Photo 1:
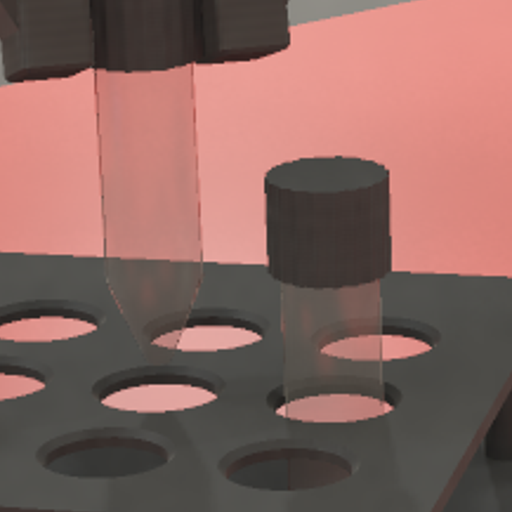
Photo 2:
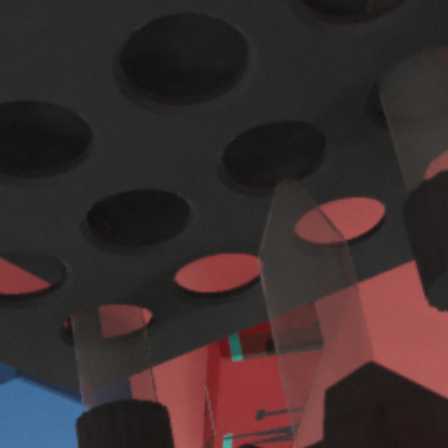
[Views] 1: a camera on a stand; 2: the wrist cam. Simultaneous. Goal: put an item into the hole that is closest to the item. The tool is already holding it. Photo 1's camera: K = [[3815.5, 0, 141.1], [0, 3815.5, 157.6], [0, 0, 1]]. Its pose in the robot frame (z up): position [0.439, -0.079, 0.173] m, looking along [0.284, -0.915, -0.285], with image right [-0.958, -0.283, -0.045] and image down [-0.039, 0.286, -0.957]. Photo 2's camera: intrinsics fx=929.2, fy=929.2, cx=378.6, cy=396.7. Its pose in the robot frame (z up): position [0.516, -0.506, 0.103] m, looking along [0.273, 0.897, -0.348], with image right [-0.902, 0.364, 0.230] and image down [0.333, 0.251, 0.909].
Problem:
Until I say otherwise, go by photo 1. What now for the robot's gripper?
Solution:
It's lined up and straight, so slide it straight in.
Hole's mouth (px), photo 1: [158, 387]
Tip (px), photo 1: [159, 361]
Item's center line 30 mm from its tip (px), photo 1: [143, 72]
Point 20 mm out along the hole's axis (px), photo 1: [149, 198]
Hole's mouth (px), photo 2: [277, 161]
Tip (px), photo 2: [287, 184]
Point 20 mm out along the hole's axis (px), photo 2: [314, 320]
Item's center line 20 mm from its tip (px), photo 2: [324, 347]
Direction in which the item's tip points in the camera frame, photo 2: [-0.22, -0.91, 0.35]
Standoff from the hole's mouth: 3 mm
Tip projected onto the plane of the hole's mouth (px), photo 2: [281, 162]
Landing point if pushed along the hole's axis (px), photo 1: [160, 389]
